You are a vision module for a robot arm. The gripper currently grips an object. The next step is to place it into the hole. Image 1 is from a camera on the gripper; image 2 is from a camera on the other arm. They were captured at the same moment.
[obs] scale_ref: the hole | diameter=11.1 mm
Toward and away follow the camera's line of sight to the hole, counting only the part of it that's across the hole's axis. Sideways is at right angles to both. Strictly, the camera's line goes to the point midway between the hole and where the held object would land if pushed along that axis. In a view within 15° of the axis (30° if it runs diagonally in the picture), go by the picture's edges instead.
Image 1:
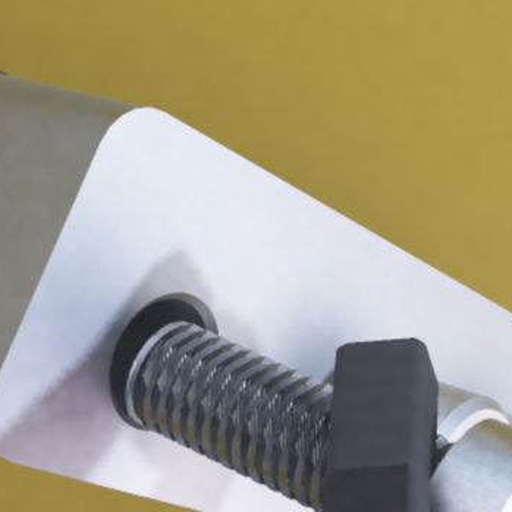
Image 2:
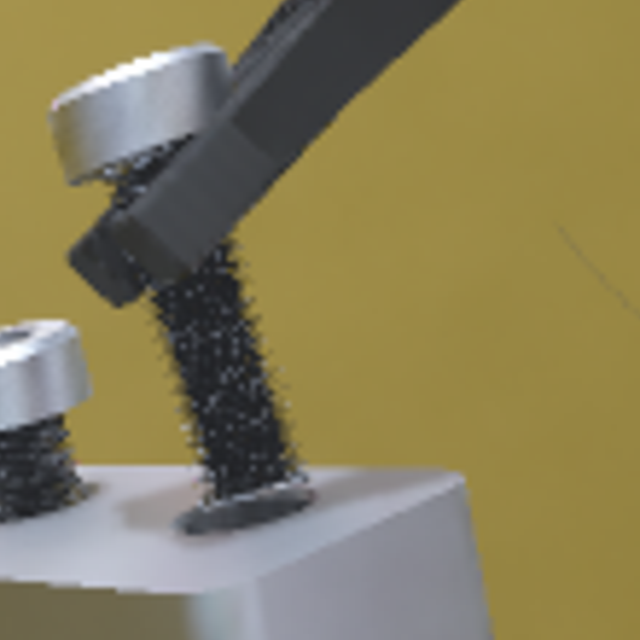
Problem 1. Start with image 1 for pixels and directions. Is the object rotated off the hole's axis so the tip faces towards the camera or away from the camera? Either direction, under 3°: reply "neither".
Towards
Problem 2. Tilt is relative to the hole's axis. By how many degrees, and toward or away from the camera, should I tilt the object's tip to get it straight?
10.9 degrees, away from the camera.
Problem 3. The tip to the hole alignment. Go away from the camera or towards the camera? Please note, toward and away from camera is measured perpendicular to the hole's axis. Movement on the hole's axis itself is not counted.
Away
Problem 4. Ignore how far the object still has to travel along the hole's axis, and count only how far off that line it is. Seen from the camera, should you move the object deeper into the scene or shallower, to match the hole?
Deeper
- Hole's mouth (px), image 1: (166, 361)
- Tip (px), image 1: (162, 371)
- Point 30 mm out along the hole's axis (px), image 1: (428, 460)
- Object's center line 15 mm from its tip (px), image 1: (298, 436)
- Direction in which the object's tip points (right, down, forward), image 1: [-0.86, -0.29, 0.42]
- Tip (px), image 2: (257, 495)
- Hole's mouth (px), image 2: (243, 510)
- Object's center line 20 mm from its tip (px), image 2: (191, 273)
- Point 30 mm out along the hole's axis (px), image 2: (172, 170)
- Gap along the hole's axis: 1 mm
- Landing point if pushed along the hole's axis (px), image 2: (259, 507)
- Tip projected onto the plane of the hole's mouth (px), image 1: (154, 368)
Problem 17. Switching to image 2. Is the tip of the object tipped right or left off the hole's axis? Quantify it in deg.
4.5° right
